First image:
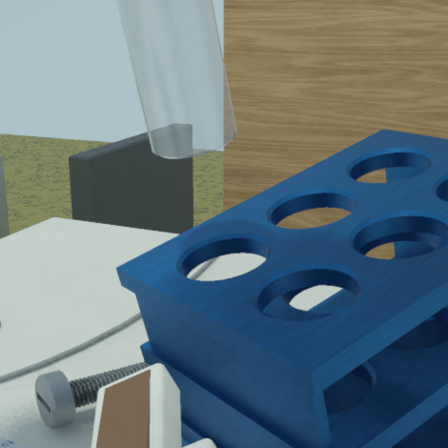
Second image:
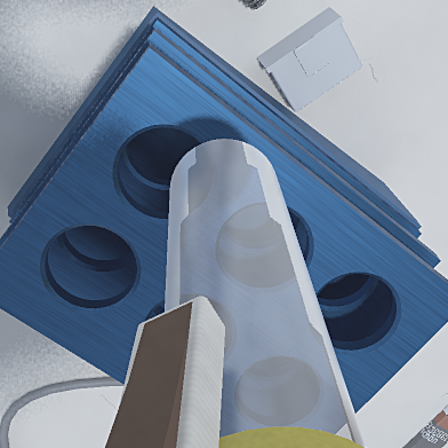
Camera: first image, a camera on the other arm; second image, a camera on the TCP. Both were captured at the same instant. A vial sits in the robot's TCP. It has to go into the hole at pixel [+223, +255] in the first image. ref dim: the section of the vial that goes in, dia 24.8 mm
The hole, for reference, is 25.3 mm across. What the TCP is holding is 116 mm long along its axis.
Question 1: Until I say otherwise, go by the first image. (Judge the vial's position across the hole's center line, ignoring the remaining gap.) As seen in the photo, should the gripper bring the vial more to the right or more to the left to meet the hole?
It should bring it more to the right.

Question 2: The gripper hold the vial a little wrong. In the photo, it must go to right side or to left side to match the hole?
Right side

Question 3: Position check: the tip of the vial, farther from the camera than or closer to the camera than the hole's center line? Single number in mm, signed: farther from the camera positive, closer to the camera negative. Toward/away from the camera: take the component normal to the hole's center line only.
16

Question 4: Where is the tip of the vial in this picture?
(194, 143)

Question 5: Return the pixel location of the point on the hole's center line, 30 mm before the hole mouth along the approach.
(200, 157)

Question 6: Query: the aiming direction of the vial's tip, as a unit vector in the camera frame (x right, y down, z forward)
[0.22, 0.86, 0.45]

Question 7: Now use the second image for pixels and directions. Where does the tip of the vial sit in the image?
(224, 190)

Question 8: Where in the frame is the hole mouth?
(165, 175)

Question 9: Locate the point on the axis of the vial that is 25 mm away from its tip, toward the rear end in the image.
(230, 232)

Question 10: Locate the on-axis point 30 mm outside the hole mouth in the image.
(161, 216)

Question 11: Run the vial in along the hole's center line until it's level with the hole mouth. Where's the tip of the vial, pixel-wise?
(219, 153)

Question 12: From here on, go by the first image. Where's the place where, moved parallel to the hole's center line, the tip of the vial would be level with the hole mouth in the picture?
(215, 233)

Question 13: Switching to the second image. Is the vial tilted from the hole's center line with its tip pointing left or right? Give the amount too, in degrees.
0°
